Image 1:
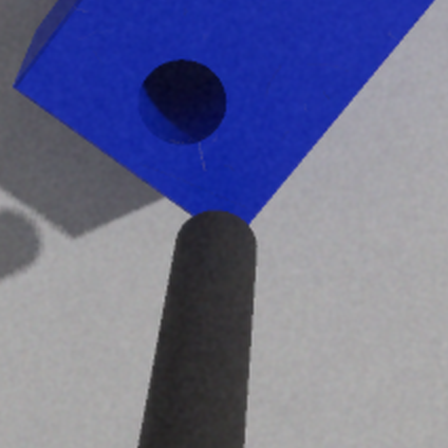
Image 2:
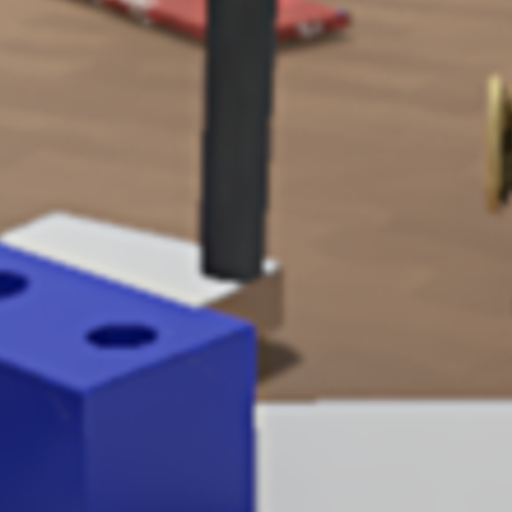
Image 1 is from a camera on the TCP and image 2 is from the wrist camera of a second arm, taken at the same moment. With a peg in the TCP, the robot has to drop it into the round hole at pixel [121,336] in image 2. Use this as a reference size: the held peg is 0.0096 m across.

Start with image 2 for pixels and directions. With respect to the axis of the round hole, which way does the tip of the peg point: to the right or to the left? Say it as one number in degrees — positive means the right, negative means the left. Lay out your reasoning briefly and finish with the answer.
Tip at (231, 270)
30 mm back along its center line: (239, 63)
If it were straight, that would be at (228, 58)
The difference has a component of 10.6 px to the right
At about 7.55 px/mm, that's 10.6 / 7.55 = 1.4 mm
Its tail end leans asin(1.4 / 30) = 3° that way, so its tip points to the left
Answer: -3
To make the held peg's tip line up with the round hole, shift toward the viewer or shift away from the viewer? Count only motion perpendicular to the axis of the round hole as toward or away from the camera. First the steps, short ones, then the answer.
Image 2: tip at (231, 270), round hole at (121, 336)
Image 1: tip at (216, 247), round hole at (182, 102)
Let g be the gap along the axis, d the offset away from image 2's camera, and s the offset to the right in image 2
s ≈ 15.5 mm
In image 2 it looks 8.6 mm out along the axis: 0.93 g + 0.37 d - 0.01 s = 8.6
In image 1 it looks 4.3 mm across the axis (right is positive): 0.98 d + 0.18 s = 4.3
Solving: g = 8.8 mm, d = 1.5 mm
Answer: Toward
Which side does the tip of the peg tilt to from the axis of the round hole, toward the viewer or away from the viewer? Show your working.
If it were straight, the peg would be seen about 70° from end-on
It's seen about 66° from end-on
Its tail end leans 70 - 66 = 4° toward the viewer, so its tip points away from the viewer
Answer: Away
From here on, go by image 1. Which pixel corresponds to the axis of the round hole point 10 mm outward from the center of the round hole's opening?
(181, 127)
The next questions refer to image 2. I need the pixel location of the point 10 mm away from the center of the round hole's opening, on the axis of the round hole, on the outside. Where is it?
(119, 269)
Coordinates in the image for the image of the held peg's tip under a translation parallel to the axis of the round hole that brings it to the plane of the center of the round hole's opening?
(231, 329)
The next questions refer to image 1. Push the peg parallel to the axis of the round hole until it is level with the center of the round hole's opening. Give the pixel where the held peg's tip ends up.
(215, 221)
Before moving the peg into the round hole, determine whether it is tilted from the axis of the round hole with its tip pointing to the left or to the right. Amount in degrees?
Right, 4°
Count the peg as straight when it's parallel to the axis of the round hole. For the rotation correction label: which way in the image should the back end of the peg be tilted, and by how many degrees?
Right, 4°
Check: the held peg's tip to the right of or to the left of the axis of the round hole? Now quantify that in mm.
Right, 3.8 mm
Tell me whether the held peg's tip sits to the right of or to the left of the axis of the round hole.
Right
